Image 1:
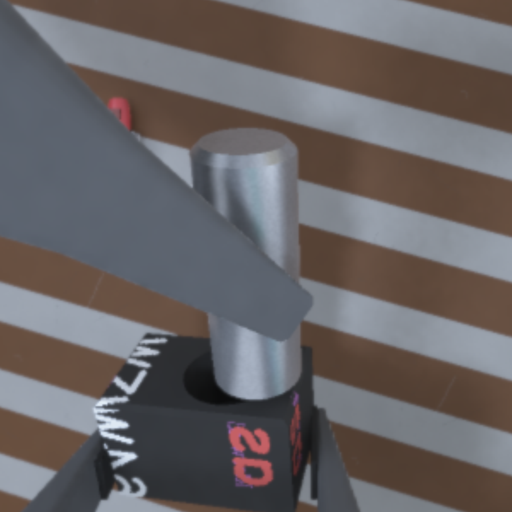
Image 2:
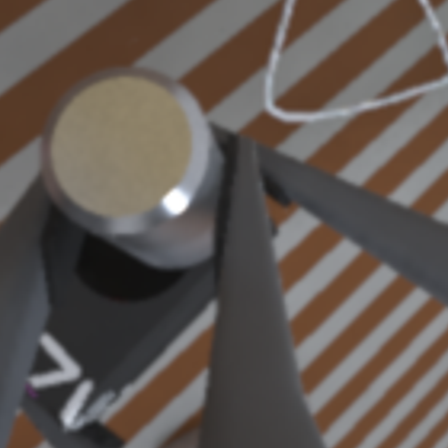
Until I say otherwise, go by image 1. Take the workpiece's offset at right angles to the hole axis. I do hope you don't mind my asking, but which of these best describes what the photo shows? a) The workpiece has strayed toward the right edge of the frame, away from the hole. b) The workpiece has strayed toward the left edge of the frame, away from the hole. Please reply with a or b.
a

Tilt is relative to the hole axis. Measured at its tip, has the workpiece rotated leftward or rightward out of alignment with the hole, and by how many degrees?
Leftward, 2°

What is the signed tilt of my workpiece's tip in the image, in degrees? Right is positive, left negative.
-2°

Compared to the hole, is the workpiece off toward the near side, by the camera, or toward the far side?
Toward the near side, 6 mm.
